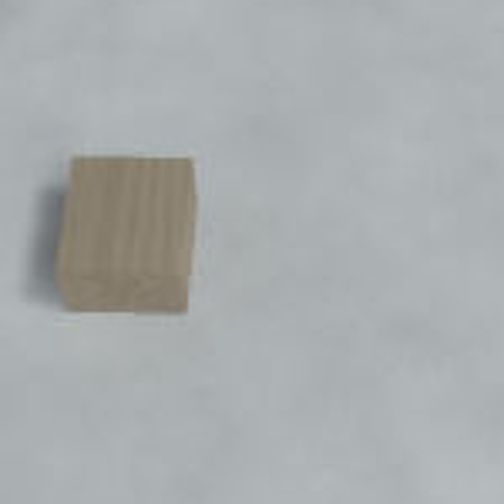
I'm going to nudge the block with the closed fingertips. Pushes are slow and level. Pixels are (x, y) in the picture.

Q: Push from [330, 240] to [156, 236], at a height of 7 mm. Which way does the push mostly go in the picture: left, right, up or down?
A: left

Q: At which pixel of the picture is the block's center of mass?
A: [129, 234]

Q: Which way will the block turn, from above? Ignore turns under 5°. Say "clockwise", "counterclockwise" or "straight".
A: straight
